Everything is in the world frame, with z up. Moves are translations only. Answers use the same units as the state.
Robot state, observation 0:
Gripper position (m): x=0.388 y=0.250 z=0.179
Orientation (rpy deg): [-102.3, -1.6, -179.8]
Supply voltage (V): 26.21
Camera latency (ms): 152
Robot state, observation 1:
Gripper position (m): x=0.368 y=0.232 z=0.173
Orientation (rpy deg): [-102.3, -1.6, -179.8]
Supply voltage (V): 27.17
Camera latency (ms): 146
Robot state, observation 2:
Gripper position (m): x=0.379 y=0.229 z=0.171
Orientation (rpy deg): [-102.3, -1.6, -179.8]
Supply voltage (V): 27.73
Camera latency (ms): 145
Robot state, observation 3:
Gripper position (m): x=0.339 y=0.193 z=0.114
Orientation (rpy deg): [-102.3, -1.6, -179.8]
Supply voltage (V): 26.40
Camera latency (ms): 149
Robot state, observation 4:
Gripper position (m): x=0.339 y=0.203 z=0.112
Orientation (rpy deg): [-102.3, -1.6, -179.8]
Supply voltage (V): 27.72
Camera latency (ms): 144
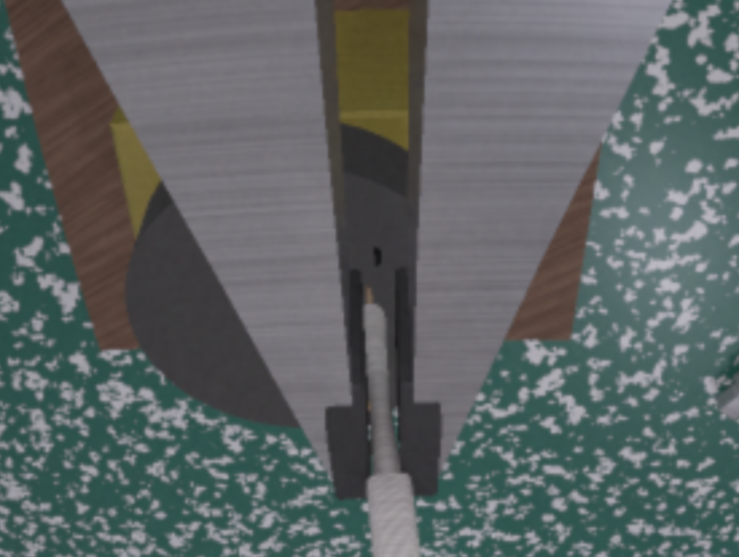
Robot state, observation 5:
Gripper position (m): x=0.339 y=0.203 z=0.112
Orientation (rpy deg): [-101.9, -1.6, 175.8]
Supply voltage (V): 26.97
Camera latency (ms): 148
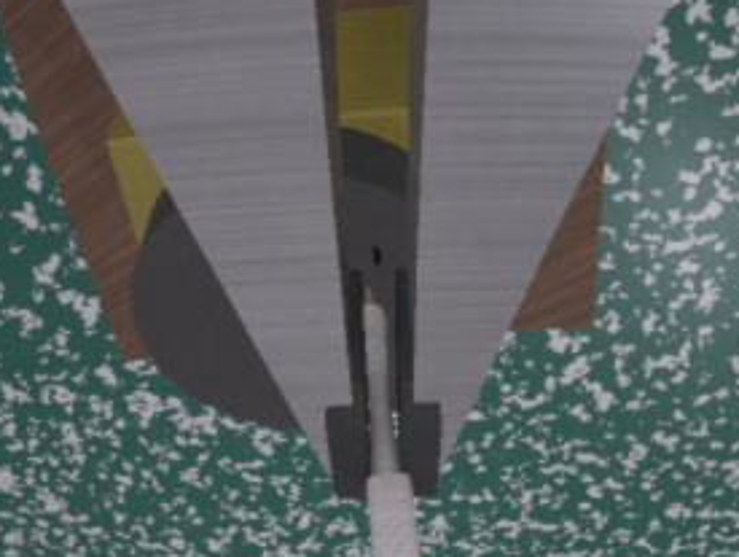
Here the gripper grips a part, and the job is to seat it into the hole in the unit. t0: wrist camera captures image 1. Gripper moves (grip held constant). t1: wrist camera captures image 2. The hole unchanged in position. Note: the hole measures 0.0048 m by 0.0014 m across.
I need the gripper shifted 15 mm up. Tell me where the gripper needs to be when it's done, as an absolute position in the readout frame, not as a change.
x=0.339 y=0.203 z=0.127

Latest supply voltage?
26.97 V

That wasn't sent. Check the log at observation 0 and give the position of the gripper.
x=0.388 y=0.250 z=0.179
